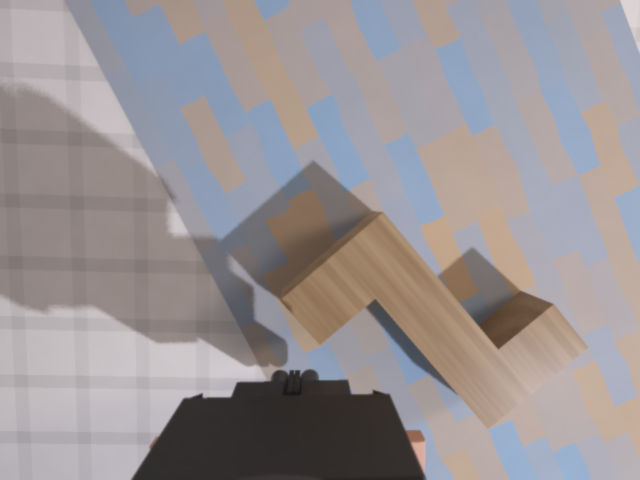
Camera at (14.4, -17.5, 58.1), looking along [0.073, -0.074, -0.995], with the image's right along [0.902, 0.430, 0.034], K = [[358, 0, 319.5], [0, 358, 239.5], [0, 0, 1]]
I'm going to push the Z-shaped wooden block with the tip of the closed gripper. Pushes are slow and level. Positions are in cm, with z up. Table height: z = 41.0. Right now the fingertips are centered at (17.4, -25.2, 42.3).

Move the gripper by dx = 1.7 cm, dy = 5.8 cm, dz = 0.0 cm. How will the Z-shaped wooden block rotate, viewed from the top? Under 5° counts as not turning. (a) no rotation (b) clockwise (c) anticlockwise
b

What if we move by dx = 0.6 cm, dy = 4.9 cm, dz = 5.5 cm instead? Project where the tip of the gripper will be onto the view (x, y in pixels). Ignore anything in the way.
(376, 343)
